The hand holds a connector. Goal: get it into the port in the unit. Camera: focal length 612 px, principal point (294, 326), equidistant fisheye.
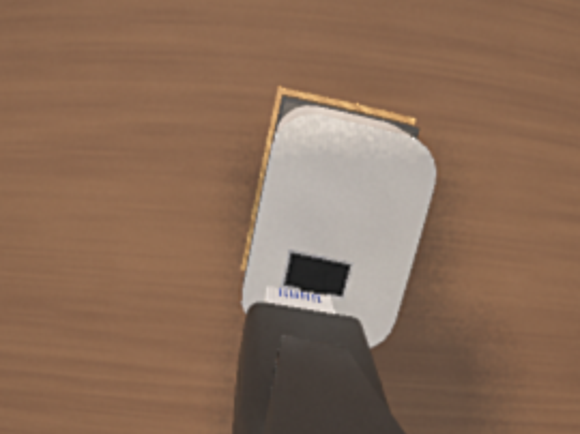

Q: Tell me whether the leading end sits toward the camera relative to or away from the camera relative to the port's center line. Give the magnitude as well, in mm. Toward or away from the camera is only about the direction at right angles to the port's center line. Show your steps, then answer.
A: Leading end at (295, 307), port at (317, 274)
Gap along the axis ≈ 10.0 mm
Pushed straight in, it lands at (295, 287)
Its miss has a component of 11.9 px away from the camera
Scale that way ≈ 4.78 px/mm
Offset = 11.9 / 4.78 = 2.5 mm
Answer: 2.5 mm away
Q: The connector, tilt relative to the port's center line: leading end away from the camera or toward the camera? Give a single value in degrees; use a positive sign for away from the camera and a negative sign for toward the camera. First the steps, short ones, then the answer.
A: If it were straight, the connector would be seen about 23° from end-on
It's seen about 24° from end-on
Its back end leans 24 - 23 = 1° away from the camera, so its leading end points toward the camera
Answer: -1
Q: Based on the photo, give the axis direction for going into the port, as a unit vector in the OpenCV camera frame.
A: [0.00, -0.41, 0.91]
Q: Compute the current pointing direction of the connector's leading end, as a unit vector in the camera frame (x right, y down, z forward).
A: [-0.04, -0.43, 0.90]
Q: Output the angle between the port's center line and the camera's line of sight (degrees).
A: 20
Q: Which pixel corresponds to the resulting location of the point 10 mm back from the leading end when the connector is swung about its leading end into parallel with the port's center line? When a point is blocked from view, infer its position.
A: (295, 330)
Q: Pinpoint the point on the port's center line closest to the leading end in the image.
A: (319, 293)
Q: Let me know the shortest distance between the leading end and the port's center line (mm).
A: 5.1
